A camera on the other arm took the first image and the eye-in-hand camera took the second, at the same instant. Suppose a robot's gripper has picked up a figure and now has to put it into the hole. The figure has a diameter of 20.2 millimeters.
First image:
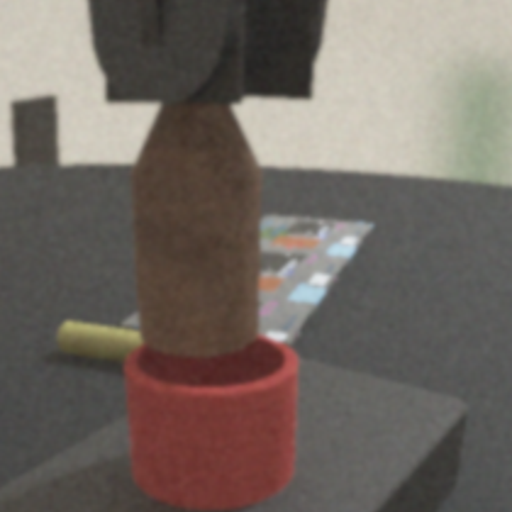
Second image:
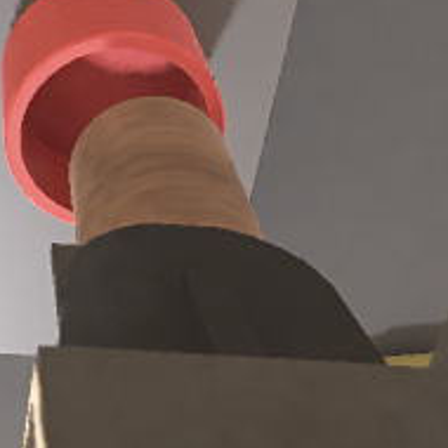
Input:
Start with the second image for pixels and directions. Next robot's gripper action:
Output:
Tilt the figure's rear end 4 degrees away from the viewer, pivoting on its leading end. Move the figure 3 mm to the left and 4 mm toward the viewer. Then slide it straight in.

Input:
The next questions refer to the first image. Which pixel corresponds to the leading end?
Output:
(199, 332)

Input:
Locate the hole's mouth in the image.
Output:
(211, 357)

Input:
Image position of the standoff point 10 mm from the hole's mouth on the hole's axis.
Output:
(210, 299)

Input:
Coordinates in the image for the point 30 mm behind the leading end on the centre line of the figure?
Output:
(195, 156)

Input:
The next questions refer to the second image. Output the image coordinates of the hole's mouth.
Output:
(114, 137)

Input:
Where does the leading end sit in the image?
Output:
(148, 168)

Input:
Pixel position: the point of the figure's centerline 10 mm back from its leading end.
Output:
(157, 204)

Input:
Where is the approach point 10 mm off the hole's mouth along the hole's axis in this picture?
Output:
(123, 175)

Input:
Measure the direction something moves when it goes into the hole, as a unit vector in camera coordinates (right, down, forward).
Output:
[0.00, -0.56, 0.83]

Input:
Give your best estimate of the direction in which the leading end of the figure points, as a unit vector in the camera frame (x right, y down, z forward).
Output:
[0.03, -0.50, 0.87]

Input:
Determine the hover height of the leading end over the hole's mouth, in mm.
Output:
3 mm

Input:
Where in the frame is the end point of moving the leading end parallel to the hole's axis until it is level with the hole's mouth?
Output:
(145, 158)

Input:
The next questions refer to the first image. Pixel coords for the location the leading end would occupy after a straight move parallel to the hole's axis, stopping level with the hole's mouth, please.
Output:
(199, 346)

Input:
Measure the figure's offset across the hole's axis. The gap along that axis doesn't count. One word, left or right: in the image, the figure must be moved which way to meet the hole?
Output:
right

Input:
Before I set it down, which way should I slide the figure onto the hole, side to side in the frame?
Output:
Right
